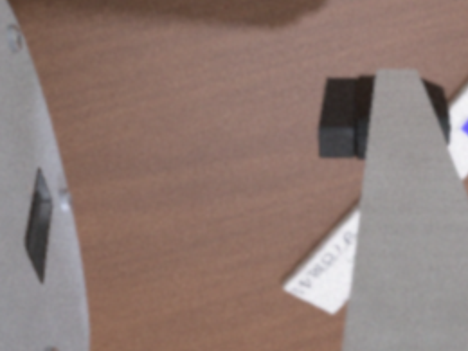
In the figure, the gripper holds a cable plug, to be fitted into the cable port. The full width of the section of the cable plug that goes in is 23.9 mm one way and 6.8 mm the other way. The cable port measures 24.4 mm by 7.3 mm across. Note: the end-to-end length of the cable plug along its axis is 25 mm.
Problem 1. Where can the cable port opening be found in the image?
(39, 221)

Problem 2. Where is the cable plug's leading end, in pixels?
(322, 114)

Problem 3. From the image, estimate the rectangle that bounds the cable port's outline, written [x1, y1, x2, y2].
[25, 169, 51, 281]

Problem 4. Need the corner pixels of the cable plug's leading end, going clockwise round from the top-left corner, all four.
(326, 76), (327, 103), (318, 159), (317, 128)

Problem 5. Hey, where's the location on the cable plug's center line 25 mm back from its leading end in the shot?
(445, 114)

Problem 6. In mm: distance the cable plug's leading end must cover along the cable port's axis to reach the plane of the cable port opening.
57.2 mm

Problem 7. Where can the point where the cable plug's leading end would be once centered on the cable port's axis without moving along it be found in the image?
(347, 149)

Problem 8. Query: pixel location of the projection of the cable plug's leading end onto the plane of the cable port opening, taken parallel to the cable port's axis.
(47, 177)

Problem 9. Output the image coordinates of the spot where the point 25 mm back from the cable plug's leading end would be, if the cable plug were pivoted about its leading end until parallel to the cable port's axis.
(433, 87)

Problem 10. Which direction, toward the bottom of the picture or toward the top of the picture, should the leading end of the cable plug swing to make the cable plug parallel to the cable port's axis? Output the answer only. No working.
Down

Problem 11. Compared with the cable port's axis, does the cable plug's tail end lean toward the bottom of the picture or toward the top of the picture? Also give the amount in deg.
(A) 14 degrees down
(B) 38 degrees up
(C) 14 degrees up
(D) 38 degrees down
A

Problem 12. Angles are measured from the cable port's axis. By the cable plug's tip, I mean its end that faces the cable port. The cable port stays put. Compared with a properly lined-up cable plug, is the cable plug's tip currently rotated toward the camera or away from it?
The tip is rotated 17° away from the camera.

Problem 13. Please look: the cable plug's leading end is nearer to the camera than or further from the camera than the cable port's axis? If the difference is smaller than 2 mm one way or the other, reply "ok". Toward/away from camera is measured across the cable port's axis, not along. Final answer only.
Further

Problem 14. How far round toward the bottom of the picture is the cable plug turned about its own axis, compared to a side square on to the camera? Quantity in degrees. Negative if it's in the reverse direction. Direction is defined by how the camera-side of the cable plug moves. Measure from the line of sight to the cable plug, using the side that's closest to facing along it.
27
